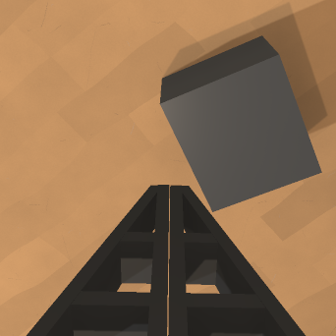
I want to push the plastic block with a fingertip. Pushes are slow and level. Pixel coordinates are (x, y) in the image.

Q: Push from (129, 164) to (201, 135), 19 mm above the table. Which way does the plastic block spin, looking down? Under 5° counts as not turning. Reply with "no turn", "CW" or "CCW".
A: no turn
